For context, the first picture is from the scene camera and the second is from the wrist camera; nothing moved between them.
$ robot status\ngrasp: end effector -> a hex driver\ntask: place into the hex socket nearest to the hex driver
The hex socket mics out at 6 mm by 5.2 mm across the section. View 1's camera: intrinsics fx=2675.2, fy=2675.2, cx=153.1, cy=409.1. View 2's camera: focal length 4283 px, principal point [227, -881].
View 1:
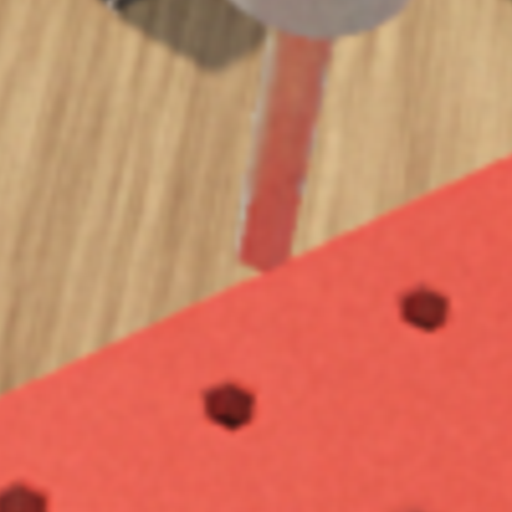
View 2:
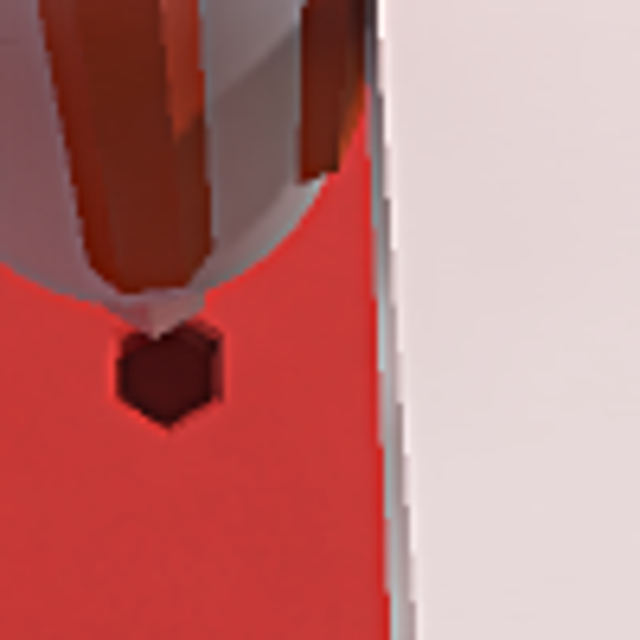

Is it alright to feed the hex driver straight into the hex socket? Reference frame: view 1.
Yes. It's lined up and straight, so slide it straight in.
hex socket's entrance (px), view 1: [232, 404]
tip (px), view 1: [261, 252]
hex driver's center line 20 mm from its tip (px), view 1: [288, 108]
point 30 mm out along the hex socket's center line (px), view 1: [267, 214]
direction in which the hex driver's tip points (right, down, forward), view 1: [-0.08, 0.56, 0.82]
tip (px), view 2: [155, 279]
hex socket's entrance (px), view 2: [166, 368]
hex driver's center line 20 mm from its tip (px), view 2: [143, 188]
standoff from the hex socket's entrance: 24.3 mm
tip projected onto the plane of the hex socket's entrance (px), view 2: [166, 371]
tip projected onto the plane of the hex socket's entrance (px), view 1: [233, 403]
